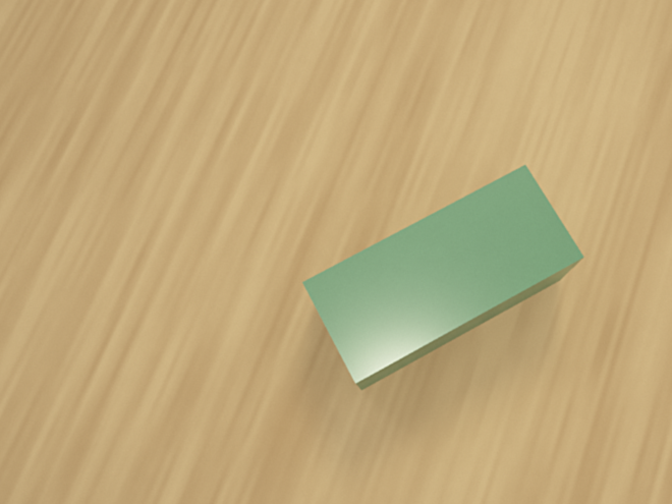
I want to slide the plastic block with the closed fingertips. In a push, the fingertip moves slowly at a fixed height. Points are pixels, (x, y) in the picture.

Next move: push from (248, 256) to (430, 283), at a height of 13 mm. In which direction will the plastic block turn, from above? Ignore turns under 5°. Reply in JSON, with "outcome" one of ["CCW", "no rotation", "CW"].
{"outcome": "CCW"}
